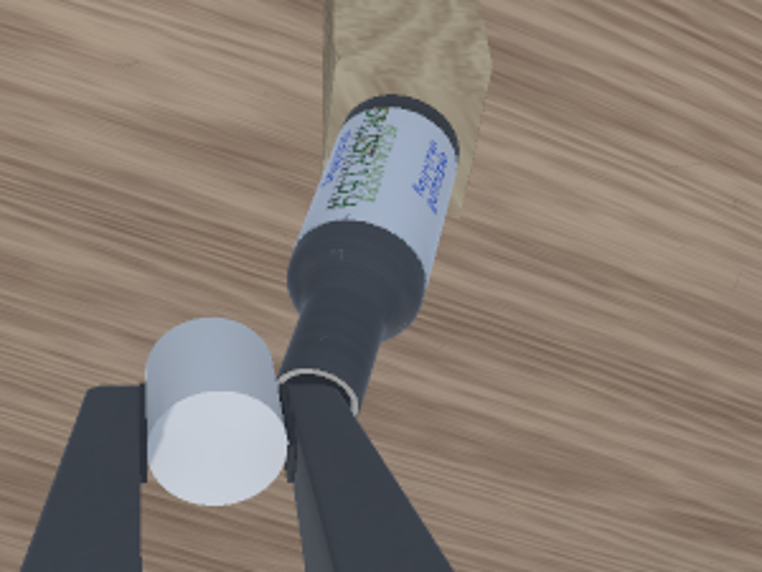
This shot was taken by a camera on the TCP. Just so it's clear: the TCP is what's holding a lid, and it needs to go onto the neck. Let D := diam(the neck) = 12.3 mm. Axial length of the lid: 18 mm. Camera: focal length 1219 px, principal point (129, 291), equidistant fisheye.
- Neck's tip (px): (316, 399)
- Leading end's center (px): (209, 372)
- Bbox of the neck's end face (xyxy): [272, 367, 360, 430]
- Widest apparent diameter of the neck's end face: 90 px
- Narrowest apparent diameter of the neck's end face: 59 px
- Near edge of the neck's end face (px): (328, 372)
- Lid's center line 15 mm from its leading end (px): (216, 437)
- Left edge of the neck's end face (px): (274, 383)
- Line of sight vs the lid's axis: 32 degrees
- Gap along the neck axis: 3.7 mm
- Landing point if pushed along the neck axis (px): (217, 352)

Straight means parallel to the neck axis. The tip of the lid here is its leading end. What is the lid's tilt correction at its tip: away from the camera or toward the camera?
The tip needs 21° toward the camera.

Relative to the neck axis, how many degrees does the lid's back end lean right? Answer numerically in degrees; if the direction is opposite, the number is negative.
16

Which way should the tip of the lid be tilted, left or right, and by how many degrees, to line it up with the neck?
Right, 16 degrees
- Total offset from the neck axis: 14.8 mm
